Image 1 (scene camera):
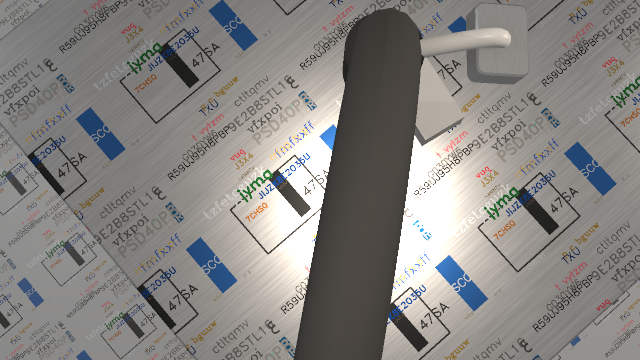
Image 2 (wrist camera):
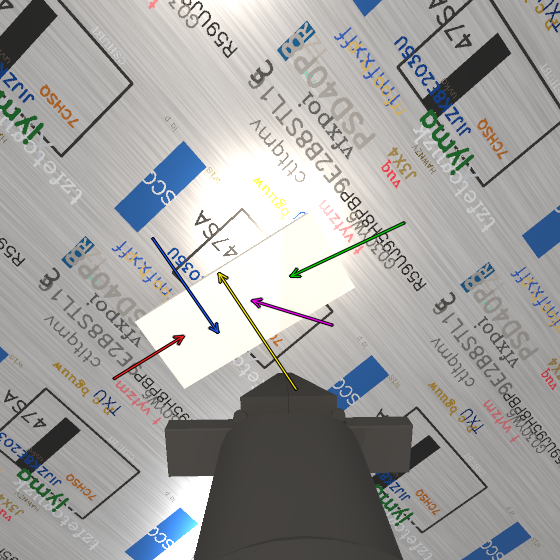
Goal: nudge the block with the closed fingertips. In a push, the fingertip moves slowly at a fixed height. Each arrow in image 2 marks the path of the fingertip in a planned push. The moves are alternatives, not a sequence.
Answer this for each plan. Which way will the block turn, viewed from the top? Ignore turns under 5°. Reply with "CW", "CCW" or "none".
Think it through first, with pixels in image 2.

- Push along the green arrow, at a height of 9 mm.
Center of mass: (246, 297)
Path: (403, 222) to (291, 276)
The line of the push goes through the center of mass.
That leaves almost no lever to turn it.
Answer: none

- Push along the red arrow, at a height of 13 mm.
Center of mass: (246, 297)
Path: (114, 378) to (183, 336)
The line of the push goes through the center of mass.
That leaves almost no lever to turn it.
Answer: none
